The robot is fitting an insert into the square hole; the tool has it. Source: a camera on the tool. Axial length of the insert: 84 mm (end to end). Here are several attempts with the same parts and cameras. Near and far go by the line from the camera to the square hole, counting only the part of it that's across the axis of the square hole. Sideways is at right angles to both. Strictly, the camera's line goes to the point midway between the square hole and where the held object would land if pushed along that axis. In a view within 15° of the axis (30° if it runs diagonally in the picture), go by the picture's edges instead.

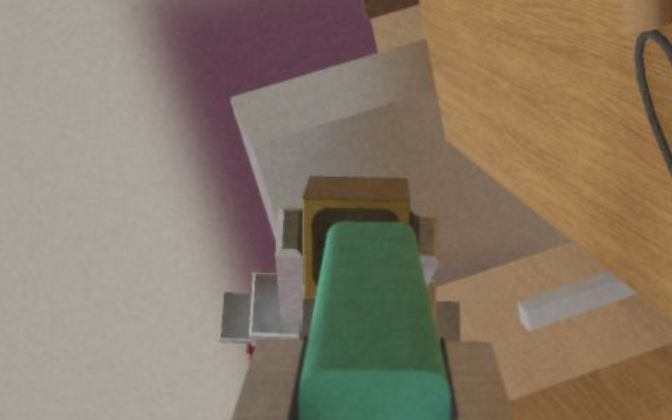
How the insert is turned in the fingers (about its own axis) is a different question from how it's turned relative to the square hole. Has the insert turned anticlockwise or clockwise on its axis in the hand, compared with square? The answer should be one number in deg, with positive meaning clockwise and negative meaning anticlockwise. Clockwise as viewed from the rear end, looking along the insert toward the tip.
0
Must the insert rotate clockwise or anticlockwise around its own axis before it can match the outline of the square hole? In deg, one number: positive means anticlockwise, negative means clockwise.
-1
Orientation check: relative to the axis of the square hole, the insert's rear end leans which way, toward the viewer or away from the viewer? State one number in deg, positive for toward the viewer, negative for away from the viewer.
+3
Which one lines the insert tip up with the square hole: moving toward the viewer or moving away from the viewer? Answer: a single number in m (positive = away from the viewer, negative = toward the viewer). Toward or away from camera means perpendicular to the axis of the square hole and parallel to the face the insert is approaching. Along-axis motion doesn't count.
+0.001
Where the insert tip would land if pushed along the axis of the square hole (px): (371, 248)

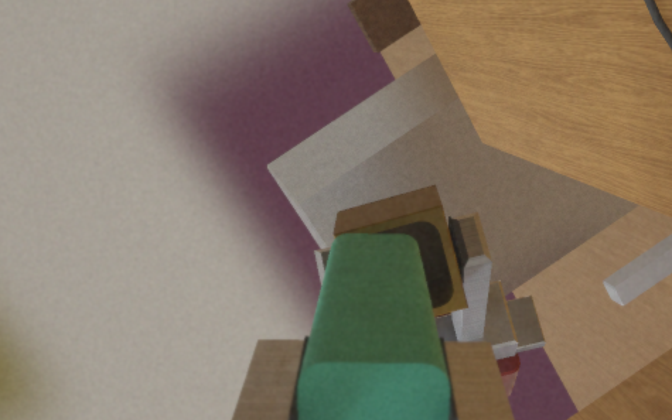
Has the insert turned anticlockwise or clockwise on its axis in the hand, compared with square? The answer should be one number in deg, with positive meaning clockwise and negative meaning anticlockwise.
0
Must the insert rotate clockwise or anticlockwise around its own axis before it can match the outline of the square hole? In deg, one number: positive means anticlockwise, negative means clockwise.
+16
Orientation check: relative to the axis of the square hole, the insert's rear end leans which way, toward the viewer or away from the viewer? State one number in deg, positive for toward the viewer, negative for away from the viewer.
+3
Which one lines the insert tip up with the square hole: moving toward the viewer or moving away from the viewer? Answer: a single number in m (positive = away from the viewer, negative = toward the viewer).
0.000
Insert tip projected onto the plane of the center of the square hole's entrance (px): (374, 275)

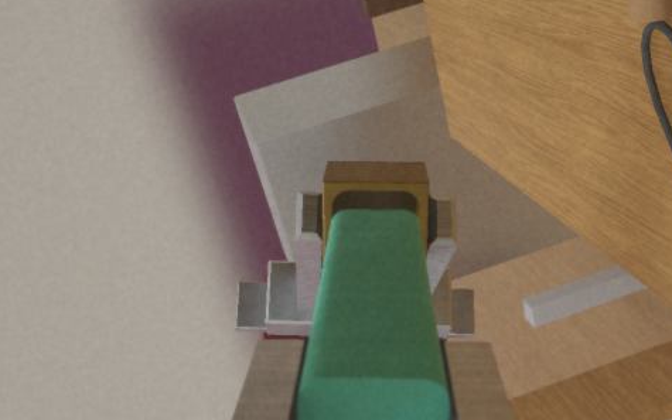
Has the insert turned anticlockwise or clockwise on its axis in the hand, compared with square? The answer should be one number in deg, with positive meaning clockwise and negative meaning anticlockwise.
0
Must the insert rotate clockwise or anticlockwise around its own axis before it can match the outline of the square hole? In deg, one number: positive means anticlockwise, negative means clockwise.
0
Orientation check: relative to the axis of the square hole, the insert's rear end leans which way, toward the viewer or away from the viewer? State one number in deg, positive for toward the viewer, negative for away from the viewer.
0
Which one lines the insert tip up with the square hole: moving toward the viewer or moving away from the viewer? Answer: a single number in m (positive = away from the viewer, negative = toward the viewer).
0.000
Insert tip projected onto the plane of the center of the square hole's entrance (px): (375, 233)

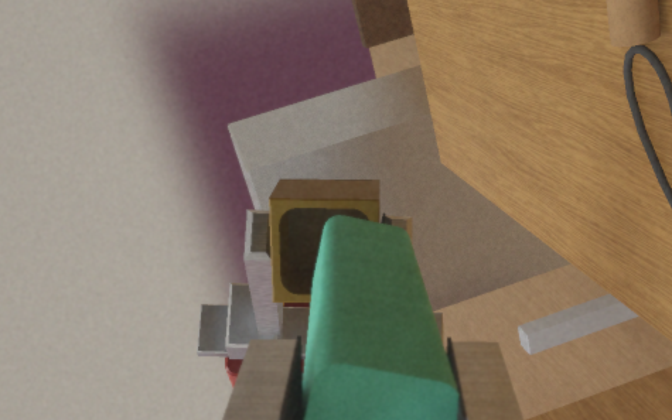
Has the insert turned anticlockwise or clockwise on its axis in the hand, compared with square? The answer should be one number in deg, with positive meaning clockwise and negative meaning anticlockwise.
+12
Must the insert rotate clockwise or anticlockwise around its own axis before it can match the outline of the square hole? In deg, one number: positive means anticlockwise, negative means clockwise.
+12
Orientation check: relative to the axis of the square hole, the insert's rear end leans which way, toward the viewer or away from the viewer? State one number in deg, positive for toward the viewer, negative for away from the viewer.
+1
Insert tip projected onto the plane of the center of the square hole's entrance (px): (361, 254)

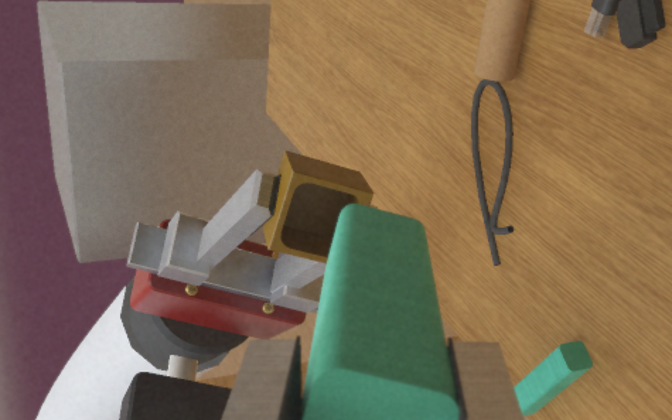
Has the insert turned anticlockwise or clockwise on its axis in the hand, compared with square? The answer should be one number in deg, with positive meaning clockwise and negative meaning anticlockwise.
+15
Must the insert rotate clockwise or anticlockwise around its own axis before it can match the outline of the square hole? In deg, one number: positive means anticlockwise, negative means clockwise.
-4
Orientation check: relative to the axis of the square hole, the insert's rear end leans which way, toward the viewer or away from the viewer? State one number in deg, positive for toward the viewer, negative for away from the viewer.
+8
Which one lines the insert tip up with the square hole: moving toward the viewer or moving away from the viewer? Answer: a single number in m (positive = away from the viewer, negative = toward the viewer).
+0.012
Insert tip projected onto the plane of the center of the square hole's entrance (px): (333, 175)

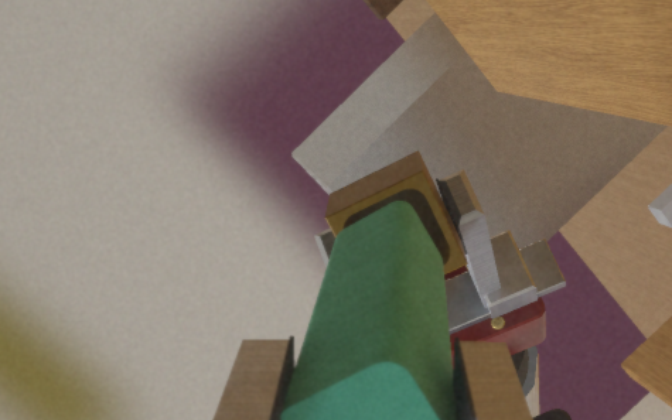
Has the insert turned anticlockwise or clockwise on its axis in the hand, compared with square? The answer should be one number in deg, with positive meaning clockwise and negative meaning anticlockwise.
-31
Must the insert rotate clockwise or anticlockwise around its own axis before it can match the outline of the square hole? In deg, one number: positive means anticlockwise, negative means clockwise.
-4
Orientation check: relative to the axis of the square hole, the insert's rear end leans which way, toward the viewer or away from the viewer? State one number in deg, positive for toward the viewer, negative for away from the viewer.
0
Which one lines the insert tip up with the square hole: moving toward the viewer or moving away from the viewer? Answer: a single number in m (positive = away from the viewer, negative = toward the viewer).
0.000
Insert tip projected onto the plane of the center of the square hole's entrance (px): (388, 241)

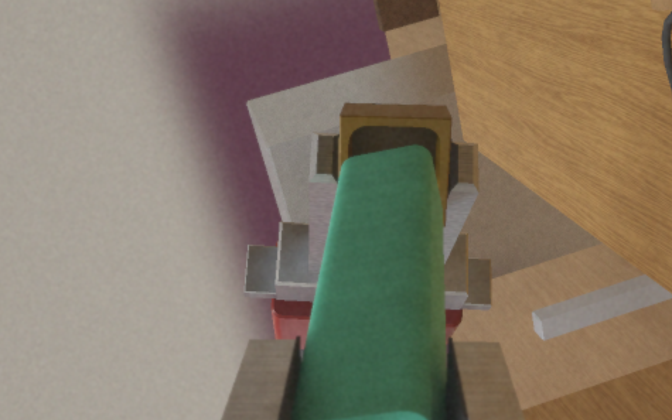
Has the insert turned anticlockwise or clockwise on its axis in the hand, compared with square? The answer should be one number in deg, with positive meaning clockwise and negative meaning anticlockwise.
-14
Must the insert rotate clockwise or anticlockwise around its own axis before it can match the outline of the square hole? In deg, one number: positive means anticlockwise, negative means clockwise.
-14
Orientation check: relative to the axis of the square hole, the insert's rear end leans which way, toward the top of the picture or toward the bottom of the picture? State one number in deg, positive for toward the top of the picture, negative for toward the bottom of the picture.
-15
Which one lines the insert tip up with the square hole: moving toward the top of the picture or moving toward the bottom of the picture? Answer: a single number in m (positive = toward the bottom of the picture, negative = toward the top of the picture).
-0.002
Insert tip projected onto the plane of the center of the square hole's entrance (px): (392, 180)

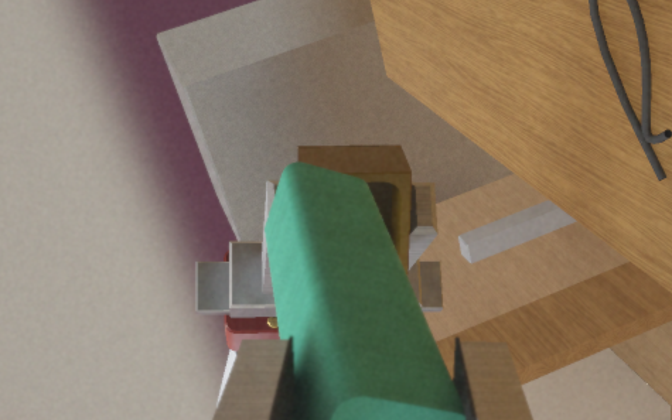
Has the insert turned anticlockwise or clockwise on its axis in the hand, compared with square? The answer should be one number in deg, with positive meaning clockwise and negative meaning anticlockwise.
+20
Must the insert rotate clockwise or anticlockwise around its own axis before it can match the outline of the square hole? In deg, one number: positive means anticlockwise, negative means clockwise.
+19
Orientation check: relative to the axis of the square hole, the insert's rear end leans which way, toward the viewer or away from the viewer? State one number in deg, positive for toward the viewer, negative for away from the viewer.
-5
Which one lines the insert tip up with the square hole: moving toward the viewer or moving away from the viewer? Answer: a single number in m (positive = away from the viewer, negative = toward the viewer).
+0.007
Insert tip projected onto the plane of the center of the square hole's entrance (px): (316, 202)
